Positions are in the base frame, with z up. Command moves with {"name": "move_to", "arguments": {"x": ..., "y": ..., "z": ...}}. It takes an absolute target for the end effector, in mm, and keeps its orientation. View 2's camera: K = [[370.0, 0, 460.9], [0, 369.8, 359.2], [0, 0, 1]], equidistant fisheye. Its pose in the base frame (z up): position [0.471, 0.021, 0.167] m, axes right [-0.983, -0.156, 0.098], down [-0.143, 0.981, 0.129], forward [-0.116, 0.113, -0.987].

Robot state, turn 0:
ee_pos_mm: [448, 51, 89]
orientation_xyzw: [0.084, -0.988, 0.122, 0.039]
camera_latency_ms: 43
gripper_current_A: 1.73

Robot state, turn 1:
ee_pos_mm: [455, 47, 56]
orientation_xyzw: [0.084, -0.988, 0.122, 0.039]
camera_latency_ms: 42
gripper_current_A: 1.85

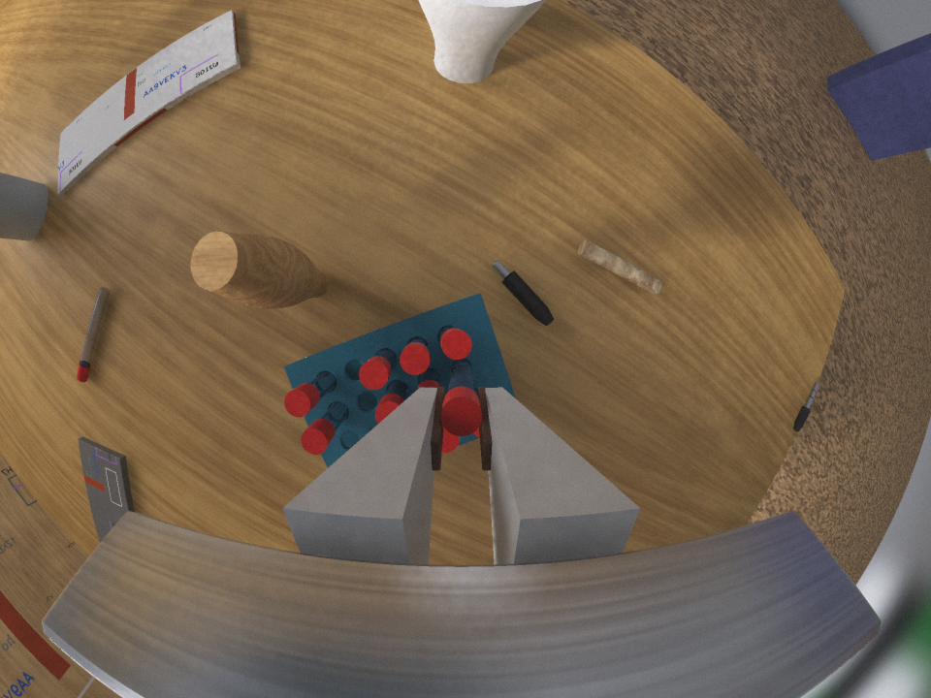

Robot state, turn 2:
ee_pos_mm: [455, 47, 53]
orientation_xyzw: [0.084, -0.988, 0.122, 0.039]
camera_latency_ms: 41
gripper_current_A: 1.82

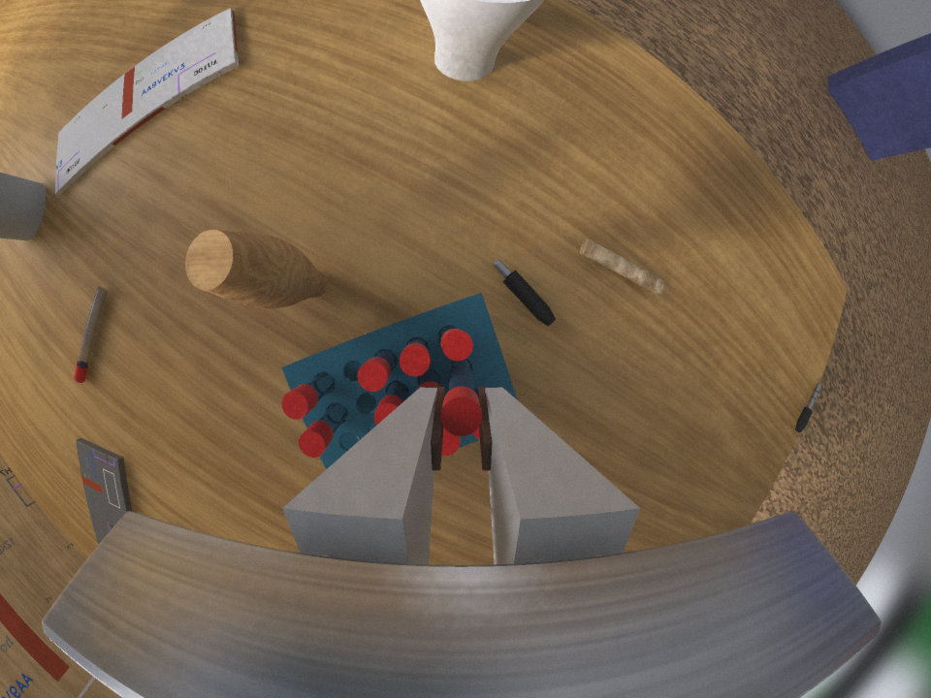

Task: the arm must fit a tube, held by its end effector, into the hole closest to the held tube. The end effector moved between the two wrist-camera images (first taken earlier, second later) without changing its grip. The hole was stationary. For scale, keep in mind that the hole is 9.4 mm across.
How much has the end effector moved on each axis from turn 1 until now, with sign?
[0, 0, -3]
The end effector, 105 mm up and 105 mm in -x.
{"name": "move_to", "arguments": {"x": 350, "y": 47, "z": 158}}
